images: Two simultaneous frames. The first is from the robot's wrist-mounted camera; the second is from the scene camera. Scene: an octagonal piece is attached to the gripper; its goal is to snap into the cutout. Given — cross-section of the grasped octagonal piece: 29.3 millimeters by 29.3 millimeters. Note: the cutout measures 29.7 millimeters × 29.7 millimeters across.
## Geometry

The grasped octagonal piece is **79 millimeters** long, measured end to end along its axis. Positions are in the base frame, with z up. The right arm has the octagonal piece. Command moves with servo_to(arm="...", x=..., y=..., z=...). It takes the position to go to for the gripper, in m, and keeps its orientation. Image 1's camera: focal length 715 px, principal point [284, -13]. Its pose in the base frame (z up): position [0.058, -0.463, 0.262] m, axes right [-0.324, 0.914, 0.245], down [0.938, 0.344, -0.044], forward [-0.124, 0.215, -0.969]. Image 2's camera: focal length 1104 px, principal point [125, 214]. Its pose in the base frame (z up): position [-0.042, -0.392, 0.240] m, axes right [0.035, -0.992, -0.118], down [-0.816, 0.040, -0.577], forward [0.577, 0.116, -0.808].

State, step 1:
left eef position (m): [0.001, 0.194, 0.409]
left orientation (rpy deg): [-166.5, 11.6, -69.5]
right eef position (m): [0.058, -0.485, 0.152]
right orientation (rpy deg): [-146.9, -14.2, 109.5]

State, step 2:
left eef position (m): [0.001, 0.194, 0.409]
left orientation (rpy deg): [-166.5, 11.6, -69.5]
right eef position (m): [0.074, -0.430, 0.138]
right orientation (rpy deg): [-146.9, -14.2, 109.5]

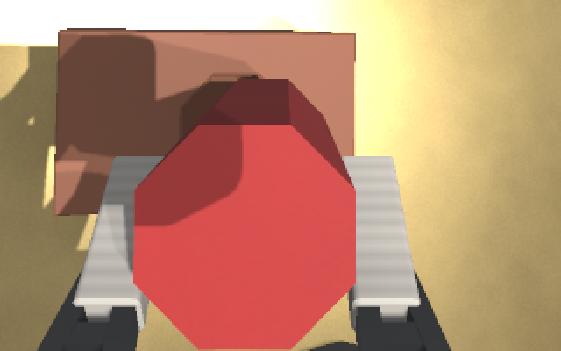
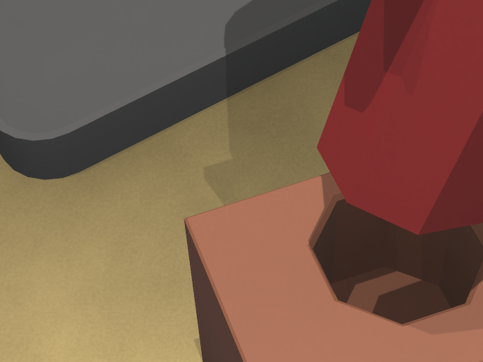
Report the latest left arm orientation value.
[-166.5, 11.6, -69.5]
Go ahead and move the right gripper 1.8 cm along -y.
servo_to(arm="right", x=0.074, y=-0.448, z=0.138)
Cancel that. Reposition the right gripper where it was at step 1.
servo_to(arm="right", x=0.058, y=-0.485, z=0.152)
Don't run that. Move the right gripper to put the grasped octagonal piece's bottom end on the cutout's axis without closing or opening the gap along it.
servo_to(arm="right", x=0.076, y=-0.431, z=0.138)
